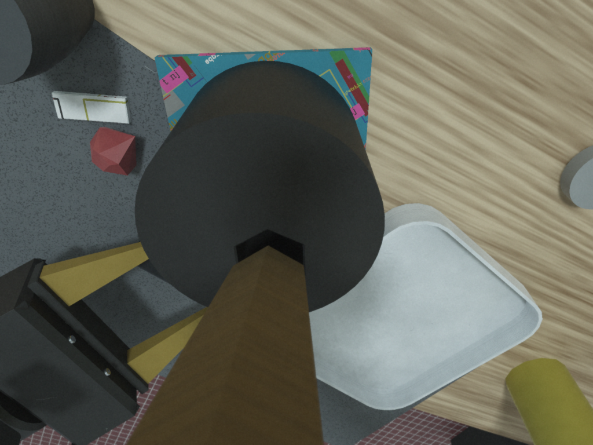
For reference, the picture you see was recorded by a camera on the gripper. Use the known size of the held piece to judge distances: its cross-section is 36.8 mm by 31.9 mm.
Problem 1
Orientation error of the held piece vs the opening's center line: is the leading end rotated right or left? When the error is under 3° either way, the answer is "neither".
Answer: neither

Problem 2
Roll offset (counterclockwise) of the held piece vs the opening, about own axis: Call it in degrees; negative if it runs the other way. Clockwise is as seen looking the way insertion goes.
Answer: -2

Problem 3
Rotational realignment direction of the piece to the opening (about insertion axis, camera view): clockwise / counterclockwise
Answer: counterclockwise

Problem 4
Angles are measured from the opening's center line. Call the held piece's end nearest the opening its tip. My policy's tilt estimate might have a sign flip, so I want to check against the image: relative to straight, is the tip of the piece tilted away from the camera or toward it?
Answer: The tip is tilted away from the camera.

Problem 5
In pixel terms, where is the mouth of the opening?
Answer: (270, 261)

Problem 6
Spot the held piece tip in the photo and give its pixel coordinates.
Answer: (268, 284)

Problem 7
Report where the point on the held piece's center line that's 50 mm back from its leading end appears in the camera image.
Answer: (260, 327)

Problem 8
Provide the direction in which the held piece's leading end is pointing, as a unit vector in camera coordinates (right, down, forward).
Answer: [-0.01, -0.14, 0.99]

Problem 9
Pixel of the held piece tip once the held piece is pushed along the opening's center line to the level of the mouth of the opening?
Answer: (270, 261)

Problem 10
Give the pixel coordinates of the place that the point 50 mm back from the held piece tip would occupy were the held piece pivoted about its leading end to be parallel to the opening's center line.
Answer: (261, 381)
